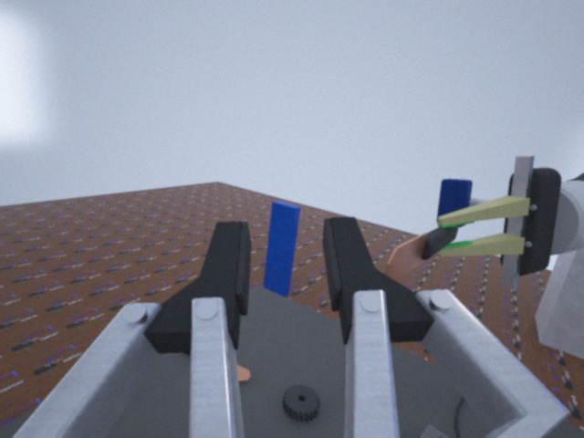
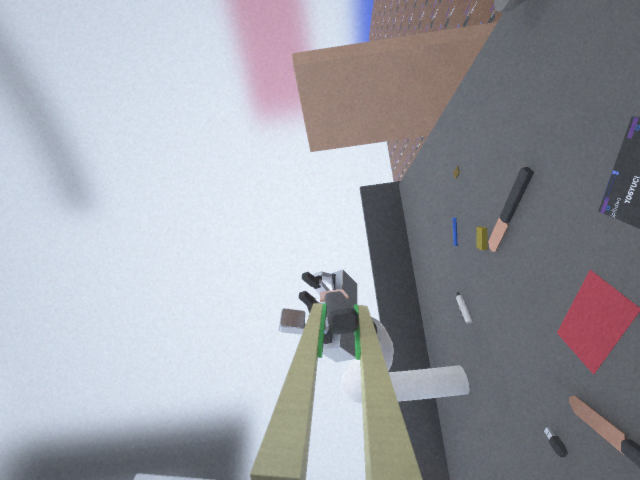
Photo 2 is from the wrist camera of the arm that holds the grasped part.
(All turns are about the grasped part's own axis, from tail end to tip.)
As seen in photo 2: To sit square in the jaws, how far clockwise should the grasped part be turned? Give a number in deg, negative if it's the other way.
+9.1
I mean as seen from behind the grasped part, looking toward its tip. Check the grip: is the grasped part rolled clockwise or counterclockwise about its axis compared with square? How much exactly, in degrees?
Counterclockwise, 9.1°
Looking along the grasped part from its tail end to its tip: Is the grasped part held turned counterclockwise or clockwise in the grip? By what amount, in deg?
Counterclockwise, 9.1°
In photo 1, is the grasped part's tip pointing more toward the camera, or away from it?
Toward
